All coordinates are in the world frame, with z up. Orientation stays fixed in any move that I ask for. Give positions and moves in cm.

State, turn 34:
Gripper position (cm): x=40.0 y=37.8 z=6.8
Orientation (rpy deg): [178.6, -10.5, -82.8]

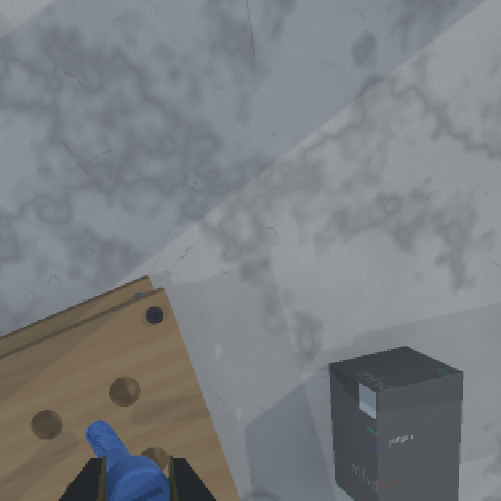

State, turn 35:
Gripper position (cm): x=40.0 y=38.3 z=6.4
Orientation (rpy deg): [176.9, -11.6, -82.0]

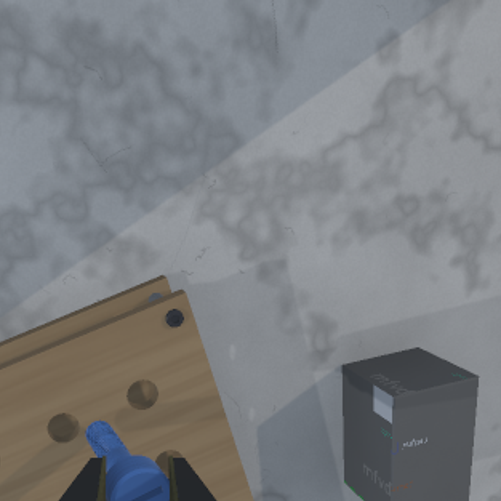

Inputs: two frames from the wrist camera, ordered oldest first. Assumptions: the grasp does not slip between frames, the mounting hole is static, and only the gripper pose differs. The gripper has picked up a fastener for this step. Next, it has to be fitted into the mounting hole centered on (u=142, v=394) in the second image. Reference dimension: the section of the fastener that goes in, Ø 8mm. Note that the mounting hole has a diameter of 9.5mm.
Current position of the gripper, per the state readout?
x=40.0 y=38.3 z=6.4
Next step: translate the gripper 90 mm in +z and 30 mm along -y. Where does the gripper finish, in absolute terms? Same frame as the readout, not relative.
x=40.0 y=35.3 z=15.4
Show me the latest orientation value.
[176.9, -11.6, -82.0]
